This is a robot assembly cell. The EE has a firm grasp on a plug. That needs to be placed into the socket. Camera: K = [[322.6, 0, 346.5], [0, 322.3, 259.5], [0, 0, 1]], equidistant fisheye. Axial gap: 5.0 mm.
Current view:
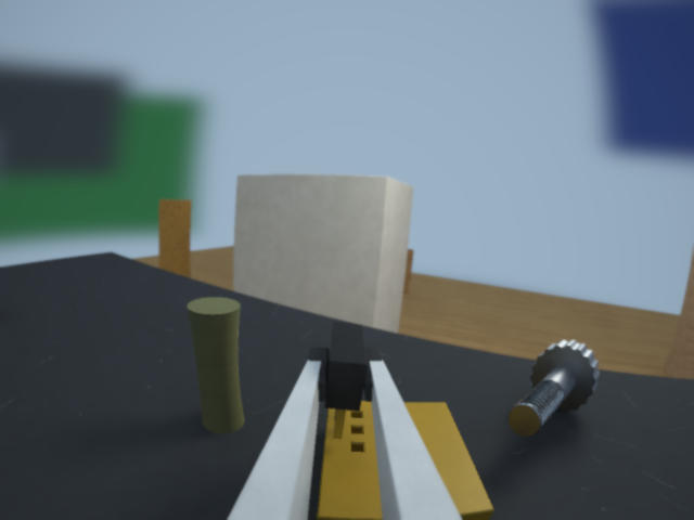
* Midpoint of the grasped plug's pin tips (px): (338, 418)
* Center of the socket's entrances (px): (356, 429)
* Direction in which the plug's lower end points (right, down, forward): [-0.11, 0.98, 0.18]
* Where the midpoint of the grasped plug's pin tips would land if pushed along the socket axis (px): (337, 427)

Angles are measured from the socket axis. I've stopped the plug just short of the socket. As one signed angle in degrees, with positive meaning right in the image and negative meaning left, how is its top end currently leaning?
2°

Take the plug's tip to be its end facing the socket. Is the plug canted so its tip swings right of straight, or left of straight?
Left

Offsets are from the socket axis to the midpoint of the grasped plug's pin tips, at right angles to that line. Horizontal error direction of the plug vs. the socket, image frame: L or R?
L

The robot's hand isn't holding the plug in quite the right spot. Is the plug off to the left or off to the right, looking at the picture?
It's off to the left.

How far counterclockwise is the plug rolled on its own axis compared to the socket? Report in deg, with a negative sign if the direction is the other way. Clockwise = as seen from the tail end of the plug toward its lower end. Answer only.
1
